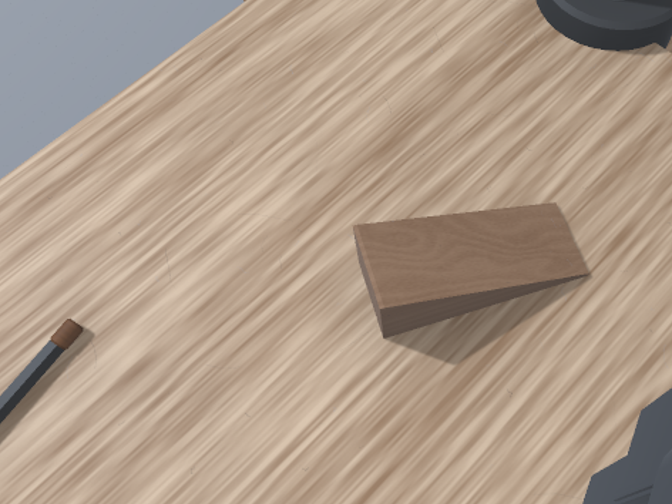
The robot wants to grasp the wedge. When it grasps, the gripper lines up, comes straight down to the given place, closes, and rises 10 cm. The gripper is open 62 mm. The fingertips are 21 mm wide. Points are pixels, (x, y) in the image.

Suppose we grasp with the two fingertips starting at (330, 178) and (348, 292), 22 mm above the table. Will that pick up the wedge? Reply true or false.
false
